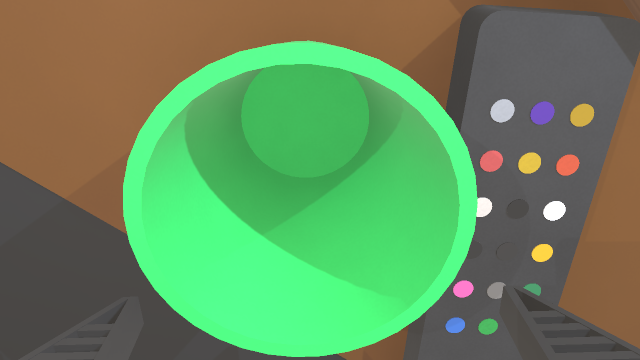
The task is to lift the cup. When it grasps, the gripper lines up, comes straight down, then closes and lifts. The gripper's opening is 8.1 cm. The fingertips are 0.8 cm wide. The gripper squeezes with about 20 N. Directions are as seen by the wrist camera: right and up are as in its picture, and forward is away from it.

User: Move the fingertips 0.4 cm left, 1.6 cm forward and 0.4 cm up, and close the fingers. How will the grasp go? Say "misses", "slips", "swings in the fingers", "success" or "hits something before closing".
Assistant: slips

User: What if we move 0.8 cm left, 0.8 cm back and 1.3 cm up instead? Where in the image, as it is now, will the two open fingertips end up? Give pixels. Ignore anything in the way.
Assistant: [88, 257] and [477, 245]

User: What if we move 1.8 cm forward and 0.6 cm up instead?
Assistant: [165, 268] and [476, 259]

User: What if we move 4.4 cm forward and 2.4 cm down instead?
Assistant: [192, 347] and [449, 340]

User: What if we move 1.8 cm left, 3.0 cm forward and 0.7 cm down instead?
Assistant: [116, 306] and [400, 298]

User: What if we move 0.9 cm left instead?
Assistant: [99, 310] and [459, 299]

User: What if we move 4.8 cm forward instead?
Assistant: [195, 270] and [446, 263]

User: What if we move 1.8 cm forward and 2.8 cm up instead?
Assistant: [166, 184] and [476, 175]
